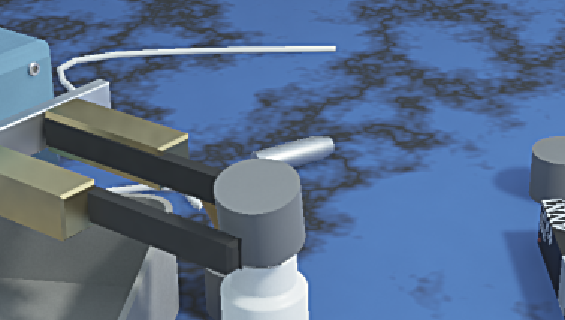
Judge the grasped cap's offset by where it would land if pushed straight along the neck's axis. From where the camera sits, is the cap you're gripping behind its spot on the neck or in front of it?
In front

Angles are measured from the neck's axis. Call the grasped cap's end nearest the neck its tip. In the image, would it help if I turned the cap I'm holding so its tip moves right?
No

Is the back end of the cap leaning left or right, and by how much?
Left, 3.7°

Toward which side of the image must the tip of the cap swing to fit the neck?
Left

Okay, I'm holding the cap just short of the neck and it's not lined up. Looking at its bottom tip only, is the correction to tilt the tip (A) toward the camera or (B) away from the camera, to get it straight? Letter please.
A

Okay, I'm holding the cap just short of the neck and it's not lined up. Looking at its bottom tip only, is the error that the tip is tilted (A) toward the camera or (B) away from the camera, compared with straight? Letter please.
B

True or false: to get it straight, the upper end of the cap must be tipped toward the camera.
False
